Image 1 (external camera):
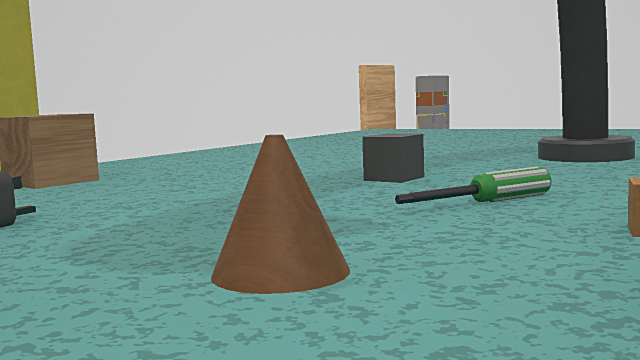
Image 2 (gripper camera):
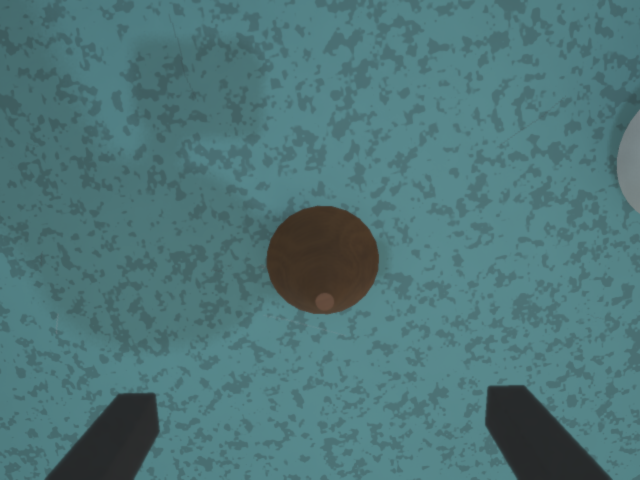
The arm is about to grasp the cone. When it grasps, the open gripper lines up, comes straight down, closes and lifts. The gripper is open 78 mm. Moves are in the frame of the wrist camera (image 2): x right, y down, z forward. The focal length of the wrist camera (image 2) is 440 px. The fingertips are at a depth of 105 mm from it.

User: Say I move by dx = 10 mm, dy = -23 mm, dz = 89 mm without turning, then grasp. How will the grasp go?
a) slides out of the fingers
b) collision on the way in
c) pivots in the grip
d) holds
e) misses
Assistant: d

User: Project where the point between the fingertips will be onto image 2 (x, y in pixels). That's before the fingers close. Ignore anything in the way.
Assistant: (343, 278)
